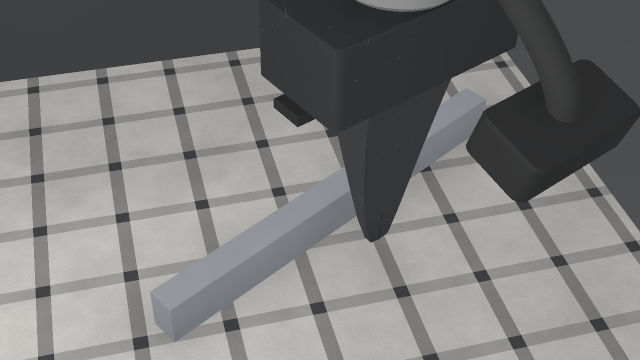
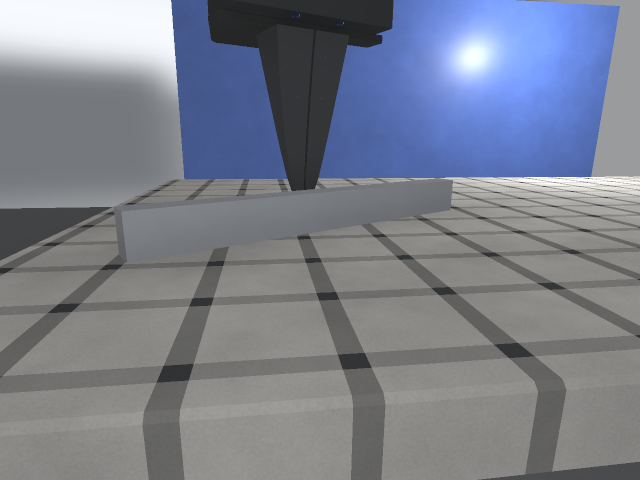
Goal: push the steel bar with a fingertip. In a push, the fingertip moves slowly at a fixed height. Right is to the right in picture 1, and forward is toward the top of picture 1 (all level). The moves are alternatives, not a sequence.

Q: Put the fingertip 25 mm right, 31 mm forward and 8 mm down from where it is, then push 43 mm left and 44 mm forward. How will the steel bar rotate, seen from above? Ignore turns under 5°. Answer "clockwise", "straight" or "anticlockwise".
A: anticlockwise

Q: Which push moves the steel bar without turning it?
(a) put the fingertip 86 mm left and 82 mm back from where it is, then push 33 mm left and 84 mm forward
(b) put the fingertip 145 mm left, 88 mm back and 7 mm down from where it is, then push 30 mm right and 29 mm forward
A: (b)

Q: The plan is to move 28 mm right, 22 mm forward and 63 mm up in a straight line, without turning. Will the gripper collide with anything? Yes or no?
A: No

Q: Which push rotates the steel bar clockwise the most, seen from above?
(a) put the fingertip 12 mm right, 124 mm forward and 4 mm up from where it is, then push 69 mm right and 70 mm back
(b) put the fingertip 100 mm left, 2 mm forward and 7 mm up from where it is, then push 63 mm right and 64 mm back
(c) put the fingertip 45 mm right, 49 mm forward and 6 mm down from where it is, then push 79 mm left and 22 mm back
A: (a)

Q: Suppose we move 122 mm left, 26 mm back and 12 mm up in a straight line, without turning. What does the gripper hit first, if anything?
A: The steel bar

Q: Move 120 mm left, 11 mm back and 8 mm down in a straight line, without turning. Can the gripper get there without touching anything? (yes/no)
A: no
